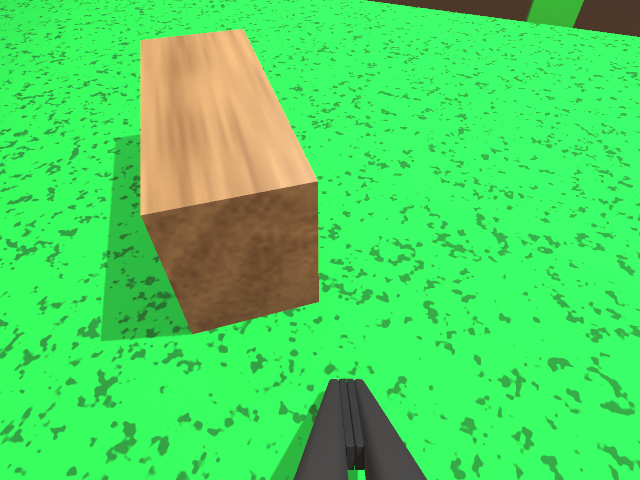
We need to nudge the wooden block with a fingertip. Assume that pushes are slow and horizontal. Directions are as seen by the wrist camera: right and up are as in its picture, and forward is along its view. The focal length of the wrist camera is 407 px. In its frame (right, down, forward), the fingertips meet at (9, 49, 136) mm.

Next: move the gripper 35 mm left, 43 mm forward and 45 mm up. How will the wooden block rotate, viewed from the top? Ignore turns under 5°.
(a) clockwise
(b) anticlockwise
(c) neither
c
